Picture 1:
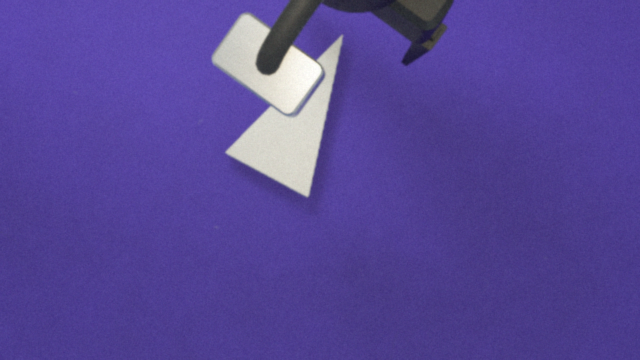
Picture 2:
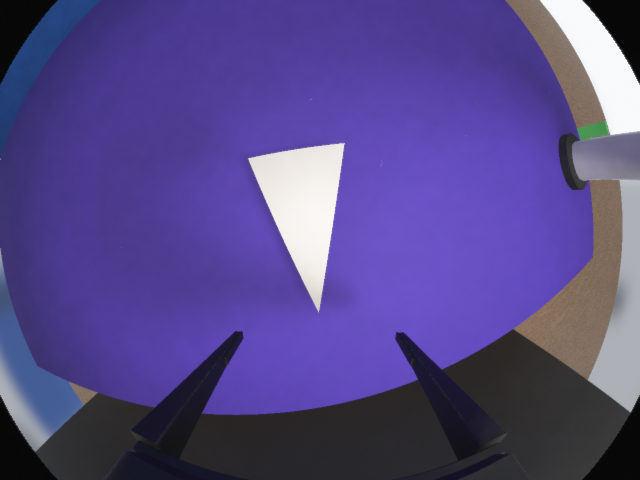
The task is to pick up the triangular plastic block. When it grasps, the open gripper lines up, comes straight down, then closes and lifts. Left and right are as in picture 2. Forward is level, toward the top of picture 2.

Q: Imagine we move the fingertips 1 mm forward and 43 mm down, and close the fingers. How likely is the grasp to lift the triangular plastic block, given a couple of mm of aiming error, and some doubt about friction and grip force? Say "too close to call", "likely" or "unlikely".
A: too close to call
